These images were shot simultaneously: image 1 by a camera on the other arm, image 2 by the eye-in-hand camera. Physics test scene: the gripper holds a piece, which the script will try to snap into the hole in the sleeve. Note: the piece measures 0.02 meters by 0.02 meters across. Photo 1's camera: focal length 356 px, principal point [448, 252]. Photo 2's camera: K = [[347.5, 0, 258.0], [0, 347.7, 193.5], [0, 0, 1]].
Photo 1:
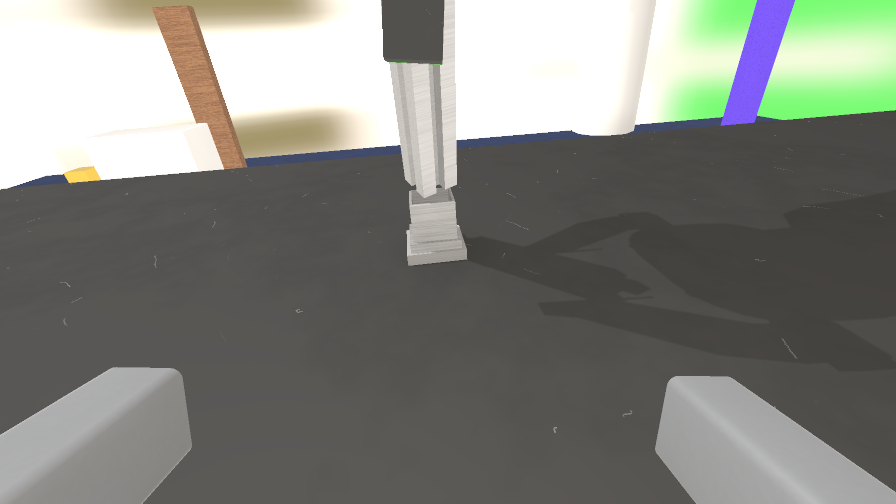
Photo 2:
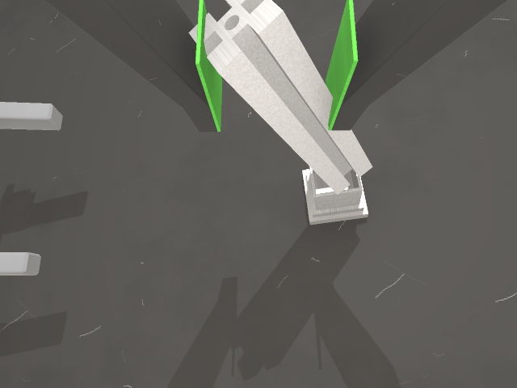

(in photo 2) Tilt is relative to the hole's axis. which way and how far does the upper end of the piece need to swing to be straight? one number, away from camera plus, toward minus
+4°

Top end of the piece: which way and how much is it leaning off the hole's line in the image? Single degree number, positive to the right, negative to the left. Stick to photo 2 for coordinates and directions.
-17°

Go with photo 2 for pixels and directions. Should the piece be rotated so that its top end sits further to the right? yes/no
yes

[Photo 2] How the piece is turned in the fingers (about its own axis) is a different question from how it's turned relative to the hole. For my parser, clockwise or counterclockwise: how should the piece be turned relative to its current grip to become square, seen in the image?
clockwise

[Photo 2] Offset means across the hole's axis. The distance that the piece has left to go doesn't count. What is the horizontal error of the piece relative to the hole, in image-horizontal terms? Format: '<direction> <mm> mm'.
right 3.7 mm

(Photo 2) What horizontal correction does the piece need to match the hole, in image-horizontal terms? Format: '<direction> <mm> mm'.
left 3.7 mm

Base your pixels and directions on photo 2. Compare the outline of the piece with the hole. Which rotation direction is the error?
Counterclockwise

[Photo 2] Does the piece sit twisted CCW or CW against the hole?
It sits twisted 26° CCW.

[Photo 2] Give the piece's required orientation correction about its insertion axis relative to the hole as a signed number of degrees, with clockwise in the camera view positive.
26°
